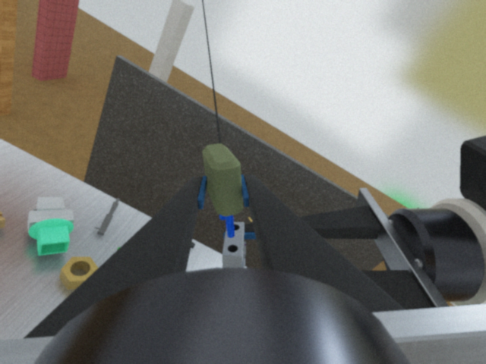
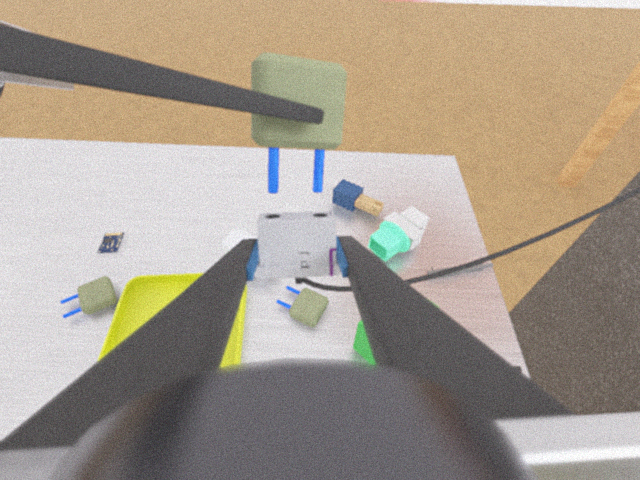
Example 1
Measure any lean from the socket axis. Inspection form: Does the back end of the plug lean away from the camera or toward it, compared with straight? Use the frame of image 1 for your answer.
The back end leans 4° away from the camera.

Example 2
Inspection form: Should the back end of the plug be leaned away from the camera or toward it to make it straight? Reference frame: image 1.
The back end should be leaned 4° toward the camera.

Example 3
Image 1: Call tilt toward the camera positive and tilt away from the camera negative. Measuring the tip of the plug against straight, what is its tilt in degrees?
+4°

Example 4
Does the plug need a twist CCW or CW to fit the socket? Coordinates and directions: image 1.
It needs a 20° twist CW.

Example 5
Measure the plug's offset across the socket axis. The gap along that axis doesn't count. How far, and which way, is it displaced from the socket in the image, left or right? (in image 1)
4.1 mm left

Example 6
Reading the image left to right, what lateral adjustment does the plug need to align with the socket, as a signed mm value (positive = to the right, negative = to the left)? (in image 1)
+4.1 mm

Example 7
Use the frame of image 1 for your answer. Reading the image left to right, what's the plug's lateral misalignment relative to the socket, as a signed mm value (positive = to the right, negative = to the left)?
-4.1 mm

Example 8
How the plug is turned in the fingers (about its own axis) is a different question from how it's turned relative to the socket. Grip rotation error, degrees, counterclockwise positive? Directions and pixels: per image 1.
+14°

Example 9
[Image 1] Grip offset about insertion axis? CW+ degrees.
-14°

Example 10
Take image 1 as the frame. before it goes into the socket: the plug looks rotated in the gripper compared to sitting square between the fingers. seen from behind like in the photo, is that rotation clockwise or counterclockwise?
counterclockwise

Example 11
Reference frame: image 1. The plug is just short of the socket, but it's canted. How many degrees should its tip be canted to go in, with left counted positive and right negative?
+3°
